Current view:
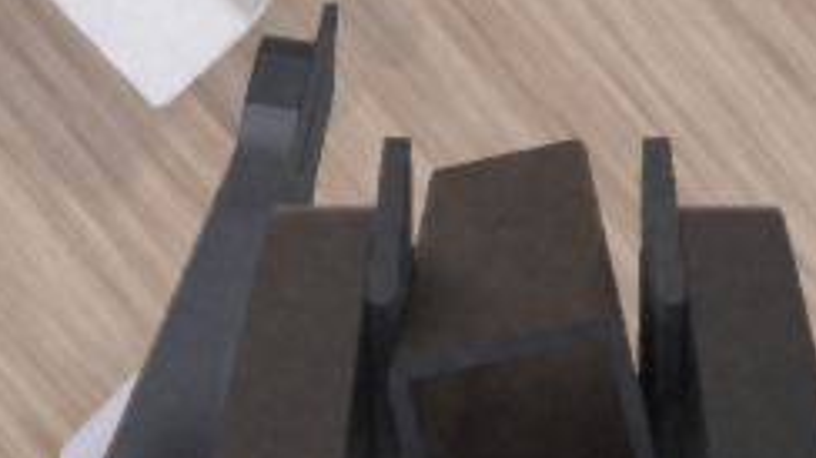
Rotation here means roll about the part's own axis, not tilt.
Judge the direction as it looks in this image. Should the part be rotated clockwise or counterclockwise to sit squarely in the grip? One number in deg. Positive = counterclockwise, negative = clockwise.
-12
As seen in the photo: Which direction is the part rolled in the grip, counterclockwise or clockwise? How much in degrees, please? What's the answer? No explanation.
counterclockwise, 12°
